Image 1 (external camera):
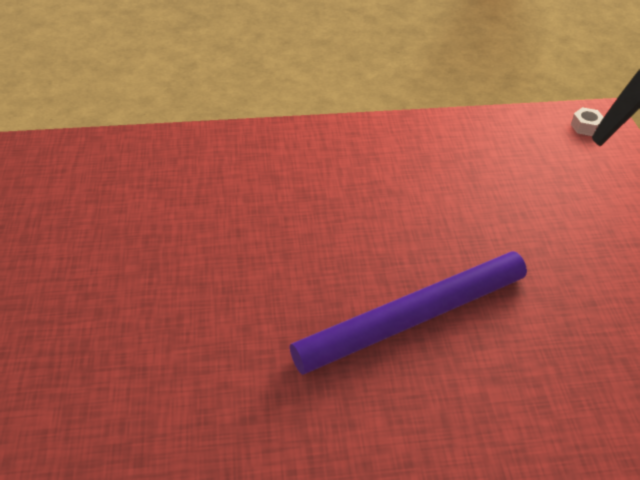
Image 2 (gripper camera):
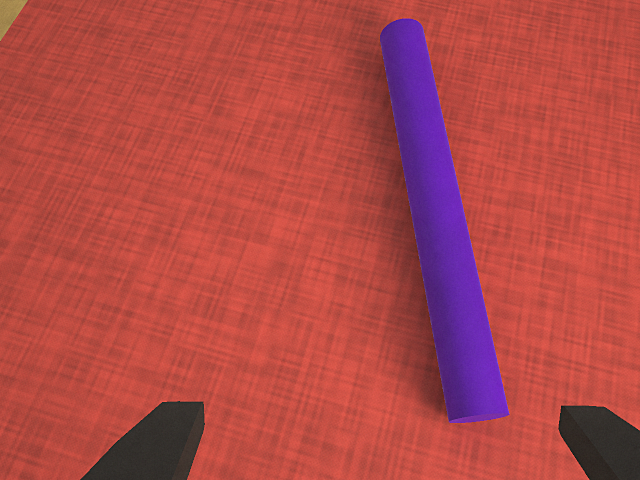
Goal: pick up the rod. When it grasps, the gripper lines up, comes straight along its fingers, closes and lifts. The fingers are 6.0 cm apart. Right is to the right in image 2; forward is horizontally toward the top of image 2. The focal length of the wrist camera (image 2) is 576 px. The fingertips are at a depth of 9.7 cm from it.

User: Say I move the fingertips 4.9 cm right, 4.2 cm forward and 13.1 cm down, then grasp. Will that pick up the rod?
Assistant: Yes.
